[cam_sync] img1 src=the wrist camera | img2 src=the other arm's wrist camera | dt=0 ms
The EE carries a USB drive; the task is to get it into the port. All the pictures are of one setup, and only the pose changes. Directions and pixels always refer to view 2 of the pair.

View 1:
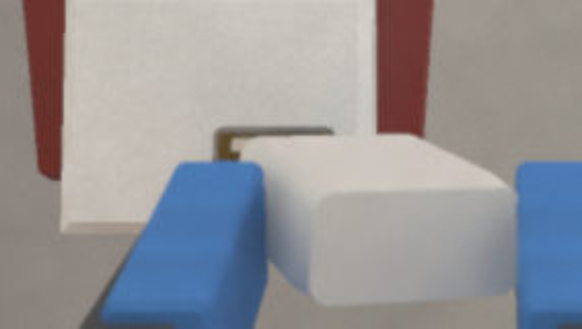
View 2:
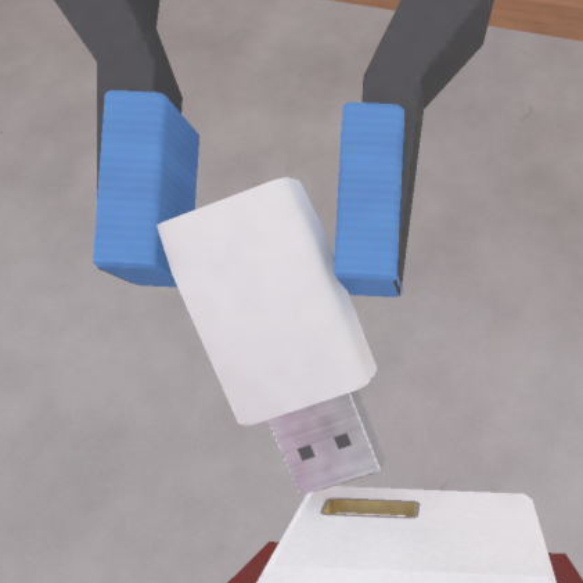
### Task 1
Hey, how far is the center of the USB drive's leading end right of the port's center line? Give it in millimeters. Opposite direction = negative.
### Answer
-3.9

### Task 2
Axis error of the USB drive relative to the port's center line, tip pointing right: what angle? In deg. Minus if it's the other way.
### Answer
22

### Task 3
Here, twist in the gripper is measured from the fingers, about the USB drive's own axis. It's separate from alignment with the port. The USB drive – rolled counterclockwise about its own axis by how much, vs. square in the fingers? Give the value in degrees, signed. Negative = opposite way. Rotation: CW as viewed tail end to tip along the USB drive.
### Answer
-3

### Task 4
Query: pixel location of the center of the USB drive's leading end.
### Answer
[343, 478]

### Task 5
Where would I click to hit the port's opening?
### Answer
[371, 508]

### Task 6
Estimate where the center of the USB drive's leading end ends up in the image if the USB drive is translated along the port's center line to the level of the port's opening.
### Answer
[343, 506]

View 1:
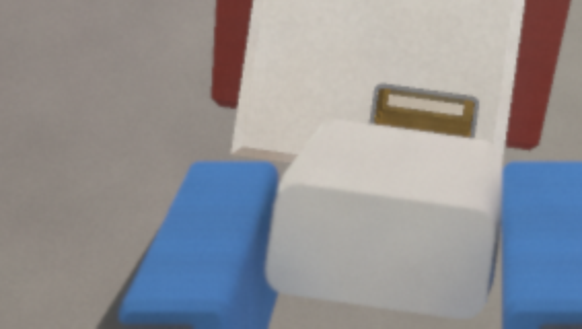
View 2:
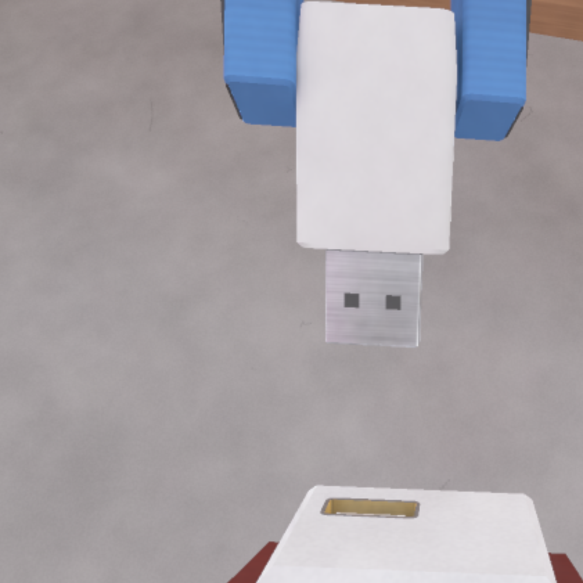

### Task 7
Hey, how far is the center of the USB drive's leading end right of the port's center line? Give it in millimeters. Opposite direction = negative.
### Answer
0.0

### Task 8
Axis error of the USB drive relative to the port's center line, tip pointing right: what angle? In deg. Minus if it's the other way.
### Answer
0

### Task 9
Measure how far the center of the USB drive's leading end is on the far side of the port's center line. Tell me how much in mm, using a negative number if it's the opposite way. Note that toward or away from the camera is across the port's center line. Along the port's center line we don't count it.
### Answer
0.0

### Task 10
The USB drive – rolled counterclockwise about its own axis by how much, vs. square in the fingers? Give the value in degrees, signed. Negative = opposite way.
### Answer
-8

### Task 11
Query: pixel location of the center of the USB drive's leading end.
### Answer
[373, 343]

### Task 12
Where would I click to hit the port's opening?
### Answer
[371, 508]

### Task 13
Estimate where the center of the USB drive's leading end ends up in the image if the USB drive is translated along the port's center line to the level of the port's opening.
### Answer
[371, 508]

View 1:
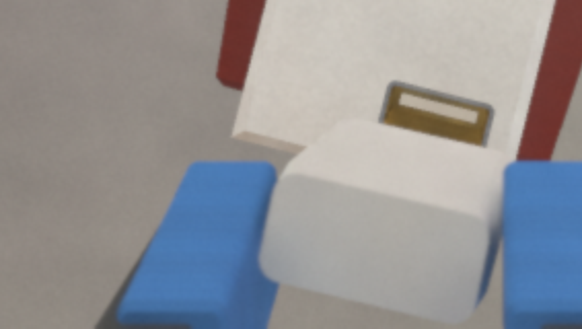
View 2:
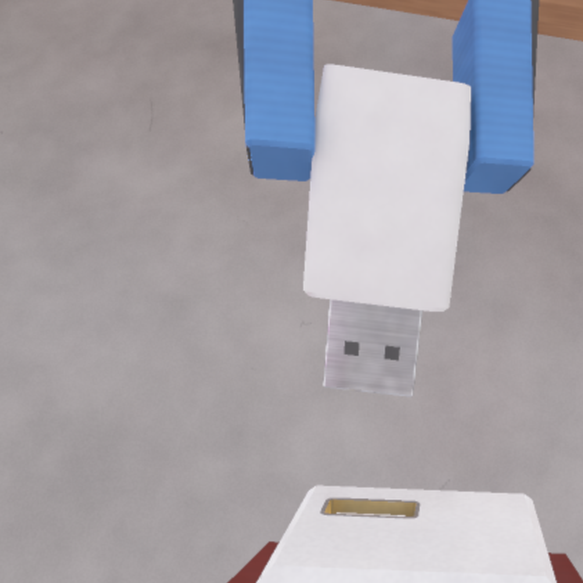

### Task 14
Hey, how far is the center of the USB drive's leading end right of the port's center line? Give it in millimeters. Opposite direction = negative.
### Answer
-0.5

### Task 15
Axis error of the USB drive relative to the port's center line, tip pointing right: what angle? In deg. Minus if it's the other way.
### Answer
-4

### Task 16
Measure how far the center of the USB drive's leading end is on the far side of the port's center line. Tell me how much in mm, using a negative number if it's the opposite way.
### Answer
1.4

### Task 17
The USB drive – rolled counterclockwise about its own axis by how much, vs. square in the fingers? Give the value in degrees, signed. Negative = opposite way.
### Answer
-12

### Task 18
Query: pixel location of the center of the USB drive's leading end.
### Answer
[369, 388]

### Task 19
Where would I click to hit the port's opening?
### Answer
[371, 508]

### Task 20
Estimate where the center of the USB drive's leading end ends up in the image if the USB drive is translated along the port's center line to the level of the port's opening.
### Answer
[367, 503]

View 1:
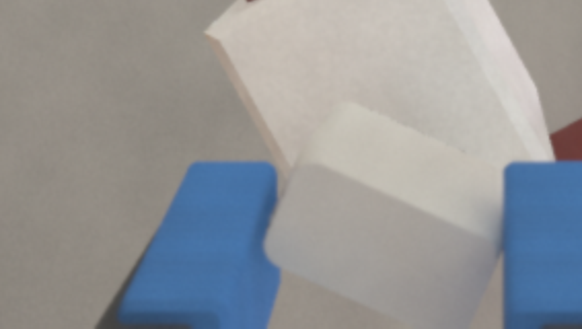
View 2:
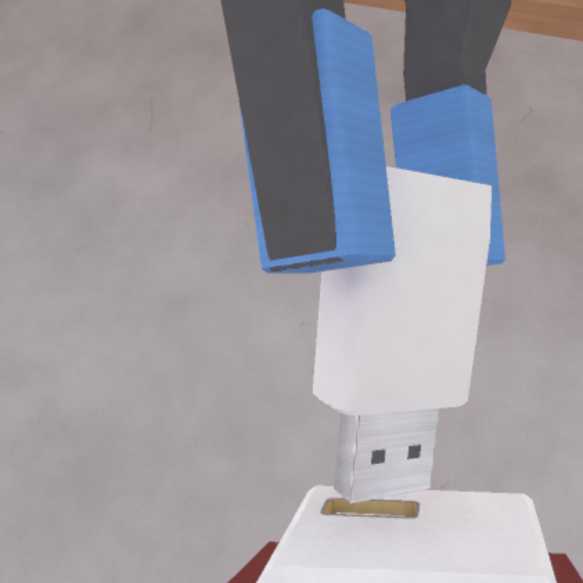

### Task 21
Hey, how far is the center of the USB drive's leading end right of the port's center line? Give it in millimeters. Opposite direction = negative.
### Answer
1.5

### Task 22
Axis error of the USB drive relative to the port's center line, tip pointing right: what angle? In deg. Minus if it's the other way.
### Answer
-5

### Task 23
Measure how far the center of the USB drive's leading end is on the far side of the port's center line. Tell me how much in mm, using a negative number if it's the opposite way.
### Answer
-6.6

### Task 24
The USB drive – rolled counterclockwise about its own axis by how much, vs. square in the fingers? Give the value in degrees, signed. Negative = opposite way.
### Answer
-24

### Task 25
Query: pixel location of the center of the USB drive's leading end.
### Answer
[382, 489]

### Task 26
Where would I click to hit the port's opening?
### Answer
[371, 508]

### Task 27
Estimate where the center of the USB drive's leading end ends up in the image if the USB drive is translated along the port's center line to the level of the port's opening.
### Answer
[381, 528]

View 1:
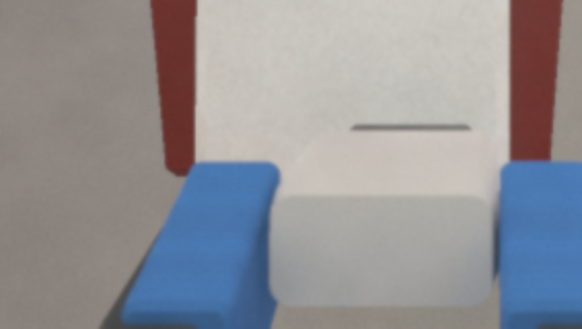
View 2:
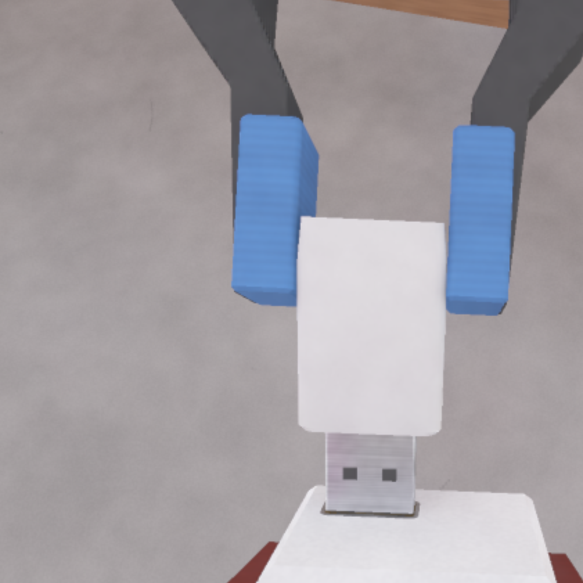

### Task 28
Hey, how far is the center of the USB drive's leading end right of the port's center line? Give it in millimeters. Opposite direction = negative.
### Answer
0.0

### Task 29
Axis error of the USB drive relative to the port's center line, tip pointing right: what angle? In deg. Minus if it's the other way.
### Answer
0

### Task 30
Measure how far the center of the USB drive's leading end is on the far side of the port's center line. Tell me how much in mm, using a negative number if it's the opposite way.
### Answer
0.0

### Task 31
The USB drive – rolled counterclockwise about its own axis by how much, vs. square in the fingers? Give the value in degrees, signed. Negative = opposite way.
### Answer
0

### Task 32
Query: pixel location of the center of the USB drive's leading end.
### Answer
[371, 506]

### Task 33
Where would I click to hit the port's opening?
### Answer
[371, 508]

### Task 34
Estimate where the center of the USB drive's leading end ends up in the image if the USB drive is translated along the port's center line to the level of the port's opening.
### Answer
[371, 508]
